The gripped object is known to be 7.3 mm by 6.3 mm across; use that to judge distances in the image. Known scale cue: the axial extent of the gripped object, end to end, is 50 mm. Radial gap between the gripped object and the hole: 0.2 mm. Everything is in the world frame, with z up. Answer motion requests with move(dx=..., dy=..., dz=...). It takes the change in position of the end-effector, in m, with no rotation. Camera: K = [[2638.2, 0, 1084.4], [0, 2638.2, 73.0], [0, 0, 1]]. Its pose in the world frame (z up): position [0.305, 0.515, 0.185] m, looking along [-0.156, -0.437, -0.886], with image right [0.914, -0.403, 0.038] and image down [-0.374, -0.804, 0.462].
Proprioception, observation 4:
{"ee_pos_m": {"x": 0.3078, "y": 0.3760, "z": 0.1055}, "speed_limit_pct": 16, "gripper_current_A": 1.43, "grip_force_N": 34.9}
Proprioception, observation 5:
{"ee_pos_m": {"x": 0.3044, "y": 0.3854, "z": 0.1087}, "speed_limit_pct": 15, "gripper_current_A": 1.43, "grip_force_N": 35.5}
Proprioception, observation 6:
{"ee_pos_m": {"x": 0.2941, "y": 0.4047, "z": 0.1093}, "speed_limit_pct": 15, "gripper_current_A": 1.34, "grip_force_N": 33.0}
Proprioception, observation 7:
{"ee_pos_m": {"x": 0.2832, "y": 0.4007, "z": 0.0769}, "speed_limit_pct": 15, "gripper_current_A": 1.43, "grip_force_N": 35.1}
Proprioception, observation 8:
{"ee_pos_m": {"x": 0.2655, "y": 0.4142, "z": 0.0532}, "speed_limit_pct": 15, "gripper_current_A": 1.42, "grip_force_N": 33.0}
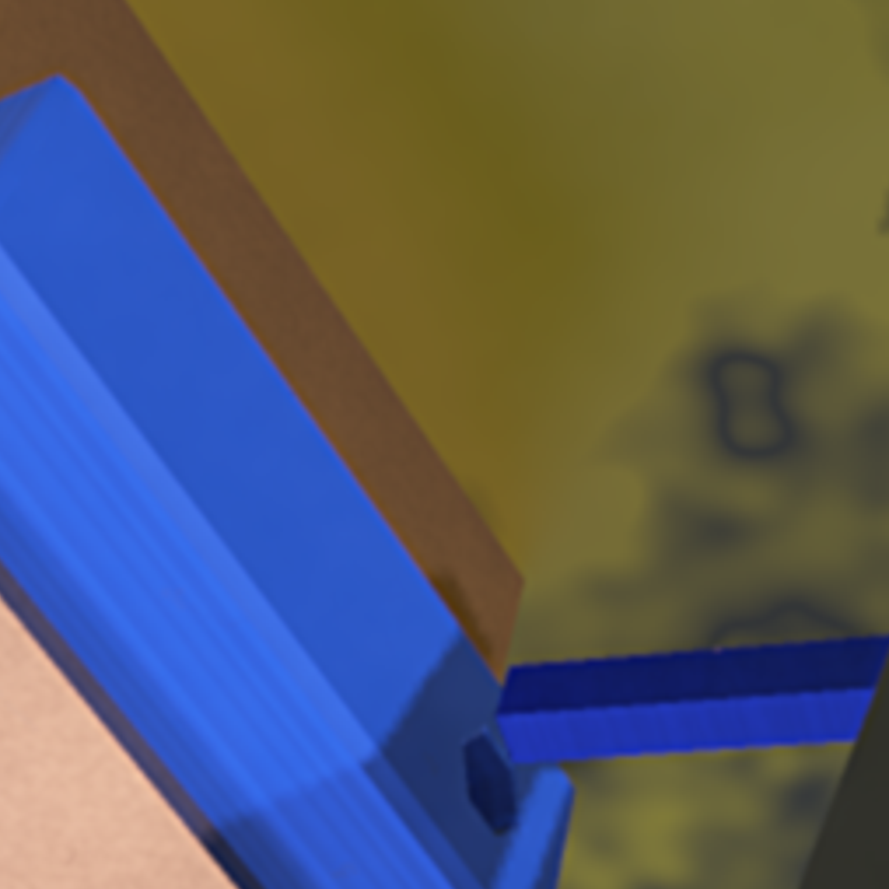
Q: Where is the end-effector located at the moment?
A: {"x": 0.2655, "y": 0.4142, "z": 0.0532}
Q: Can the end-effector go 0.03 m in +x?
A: move(dx=0.0300, dy=0.0000, dz=0.0000)
